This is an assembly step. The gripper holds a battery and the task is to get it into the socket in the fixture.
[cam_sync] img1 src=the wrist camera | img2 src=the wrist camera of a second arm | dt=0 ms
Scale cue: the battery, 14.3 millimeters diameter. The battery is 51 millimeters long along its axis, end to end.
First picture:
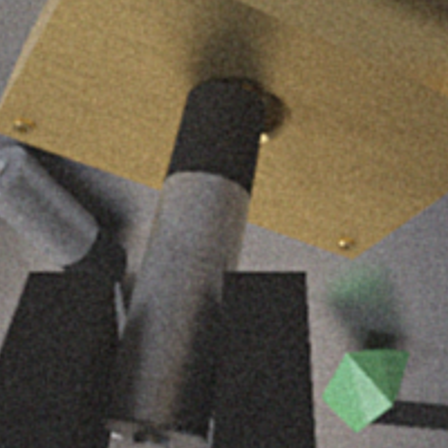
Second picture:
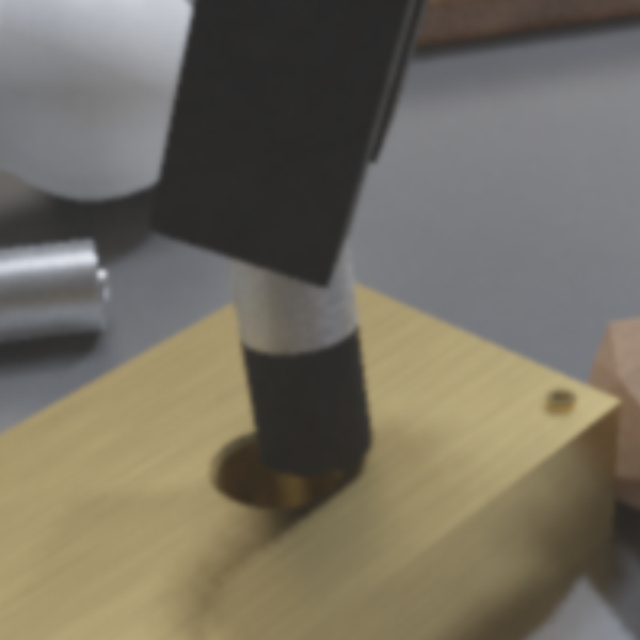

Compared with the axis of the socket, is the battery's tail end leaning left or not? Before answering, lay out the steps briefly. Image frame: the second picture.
Tip at (316, 448)
20 mm back along its center line: (295, 302)
If it were straight, that would be at (308, 311)
The difference has a component of 12.8 px left
At about 8.52 px/mm, that's 12.8 / 8.52 = 1.5 mm
Its tail end leans asin(1.5 / 20) = 4° that way, so its tip points right
Answer: Yes
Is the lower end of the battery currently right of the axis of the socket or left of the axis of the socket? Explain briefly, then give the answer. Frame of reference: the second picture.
Tip at (316, 448), socket at (276, 467)
Gap along the axis ≈ 1.1 mm
Pushed straight in, it lands at (316, 455)
Its miss has a component of 41.2 px right
Scale that way ≈ 8.14 px/mm
Offset = 41.2 / 8.14 = 5.1 mm
Answer: Right
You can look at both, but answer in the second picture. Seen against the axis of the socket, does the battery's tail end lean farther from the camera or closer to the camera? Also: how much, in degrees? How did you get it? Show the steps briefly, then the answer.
Tip at (316, 448)
20 mm back along its center line: (295, 302)
If it were straight, that would be at (308, 311)
The difference has a component of 10.6 px farther from the camera
At about 4.47 px/mm, that's 10.6 / 4.47 = 2.4 mm
Its tail end leans asin(2.4 / 20) = 7° that way, so its tip points closer to the camera
Answer: 7° farther
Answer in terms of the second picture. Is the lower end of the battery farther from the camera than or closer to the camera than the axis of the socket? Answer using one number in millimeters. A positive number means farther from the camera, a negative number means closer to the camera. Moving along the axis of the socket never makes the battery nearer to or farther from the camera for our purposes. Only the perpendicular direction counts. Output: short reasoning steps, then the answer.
The second picture: tip at (316, 448), socket at (276, 467)
The first picture: tip at (226, 103), socket at (245, 115)
Let g be the gap along the axis, d the offset away from the second picture's camera, and s the offset to the right in the second picture
s ≈ 5.1 mm
In the second picture it looks 1.9 mm out along the axis: 0.8 g + 0.6 d - 0.01 s = 1.9
In the first picture it looks -3.5 mm across the axis (right is positive): -0.94 d - 0.35 s = -3.5
Solving: g = 1.1 mm, d = 1.8 mm
Answer: +1.8
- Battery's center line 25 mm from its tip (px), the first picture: (195, 244)
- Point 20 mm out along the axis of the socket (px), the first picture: (235, 217)
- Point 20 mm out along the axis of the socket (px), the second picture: (266, 329)
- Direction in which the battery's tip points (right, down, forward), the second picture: [0.09, 0.88, 0.47]
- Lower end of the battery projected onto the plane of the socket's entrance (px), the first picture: (227, 98)
